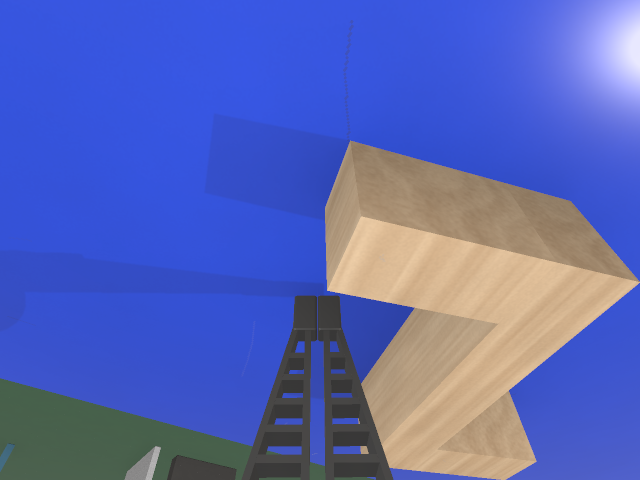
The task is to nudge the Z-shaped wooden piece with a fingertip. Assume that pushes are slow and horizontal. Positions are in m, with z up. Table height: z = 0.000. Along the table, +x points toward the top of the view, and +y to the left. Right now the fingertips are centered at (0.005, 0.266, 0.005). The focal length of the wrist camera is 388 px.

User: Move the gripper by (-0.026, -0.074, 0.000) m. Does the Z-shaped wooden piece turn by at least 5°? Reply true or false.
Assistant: false

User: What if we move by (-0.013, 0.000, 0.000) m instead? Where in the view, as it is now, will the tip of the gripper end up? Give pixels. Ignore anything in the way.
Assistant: (317, 322)

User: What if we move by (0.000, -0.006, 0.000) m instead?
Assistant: (334, 301)

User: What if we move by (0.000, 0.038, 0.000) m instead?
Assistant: (215, 302)
